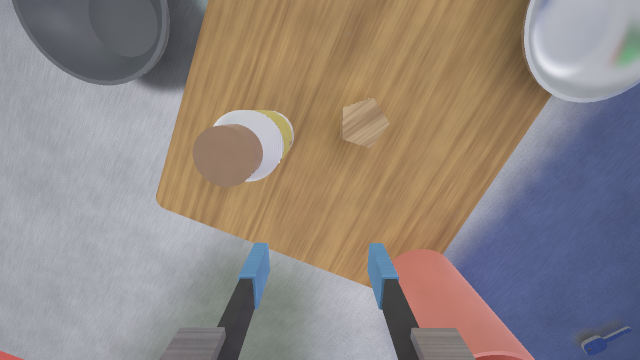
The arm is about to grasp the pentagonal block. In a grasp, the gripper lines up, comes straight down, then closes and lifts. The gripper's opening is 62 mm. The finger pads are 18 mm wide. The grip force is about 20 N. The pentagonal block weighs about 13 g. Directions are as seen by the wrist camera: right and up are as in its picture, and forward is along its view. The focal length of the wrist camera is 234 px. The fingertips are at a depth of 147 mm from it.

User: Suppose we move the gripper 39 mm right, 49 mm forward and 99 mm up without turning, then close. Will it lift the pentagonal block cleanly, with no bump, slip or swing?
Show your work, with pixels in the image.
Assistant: Open fingertips: (329, 119) and (402, 120)
Their height above the table: 6 mm
Way in: clear.
The fingers overlap it by 16 mm from their tips.
Width at the pads: 36 mm
Once gripped, the pads press on it head-on.
Weight: about 13 g
Center of mass: (361, 123), 3 mm horizontally from the middle of where it's gripped
The pads can hold that.
Answer: Yes
